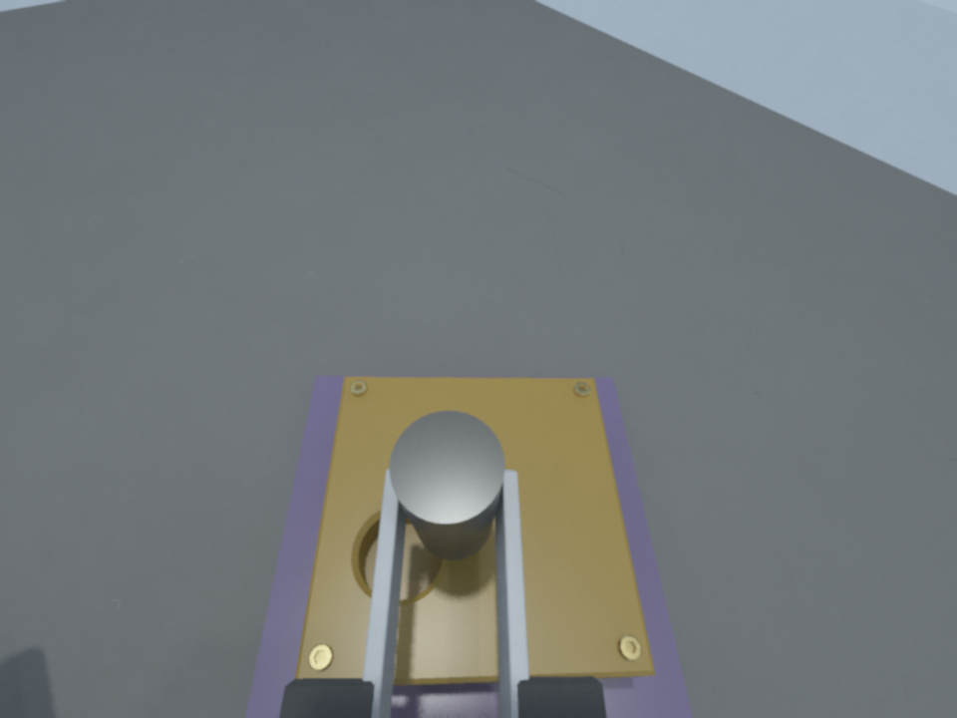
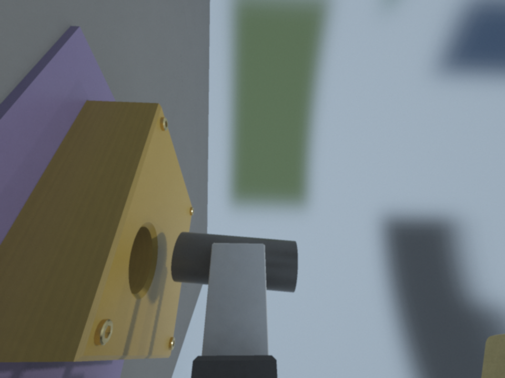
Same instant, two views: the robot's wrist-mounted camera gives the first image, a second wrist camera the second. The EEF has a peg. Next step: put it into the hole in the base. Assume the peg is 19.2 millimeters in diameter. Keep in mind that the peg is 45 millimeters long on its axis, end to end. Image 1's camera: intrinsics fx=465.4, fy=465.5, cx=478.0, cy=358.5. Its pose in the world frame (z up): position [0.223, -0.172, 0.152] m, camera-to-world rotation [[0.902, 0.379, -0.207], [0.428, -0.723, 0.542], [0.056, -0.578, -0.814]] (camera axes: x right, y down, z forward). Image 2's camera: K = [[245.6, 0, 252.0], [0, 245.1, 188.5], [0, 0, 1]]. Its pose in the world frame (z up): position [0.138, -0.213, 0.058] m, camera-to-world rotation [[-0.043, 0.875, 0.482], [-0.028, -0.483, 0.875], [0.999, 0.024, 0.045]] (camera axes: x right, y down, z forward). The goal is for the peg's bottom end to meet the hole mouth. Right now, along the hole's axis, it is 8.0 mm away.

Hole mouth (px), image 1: (400, 551)
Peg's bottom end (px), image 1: (454, 519)
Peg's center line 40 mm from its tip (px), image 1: (448, 472)
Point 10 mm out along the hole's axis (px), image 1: (397, 541)
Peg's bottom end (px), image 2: (180, 256)
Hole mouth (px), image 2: (145, 259)
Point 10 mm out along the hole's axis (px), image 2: (175, 259)
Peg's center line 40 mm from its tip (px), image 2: (281, 264)
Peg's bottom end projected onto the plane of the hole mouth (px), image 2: (159, 255)
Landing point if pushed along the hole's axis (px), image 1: (454, 528)

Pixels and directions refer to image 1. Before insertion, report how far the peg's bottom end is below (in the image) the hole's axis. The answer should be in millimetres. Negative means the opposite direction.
-6

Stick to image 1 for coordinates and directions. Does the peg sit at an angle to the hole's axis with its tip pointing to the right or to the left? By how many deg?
Right, 2.2 degrees

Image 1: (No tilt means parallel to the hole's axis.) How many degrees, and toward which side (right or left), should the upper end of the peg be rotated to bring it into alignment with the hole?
2.2° to the right

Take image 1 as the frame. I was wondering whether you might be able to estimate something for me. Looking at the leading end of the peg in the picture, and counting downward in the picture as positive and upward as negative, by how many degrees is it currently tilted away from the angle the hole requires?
-5.2°

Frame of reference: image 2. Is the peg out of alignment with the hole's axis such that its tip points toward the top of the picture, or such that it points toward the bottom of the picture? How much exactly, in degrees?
Up, 4.1 degrees

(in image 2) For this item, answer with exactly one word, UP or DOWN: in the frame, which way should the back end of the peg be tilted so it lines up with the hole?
UP
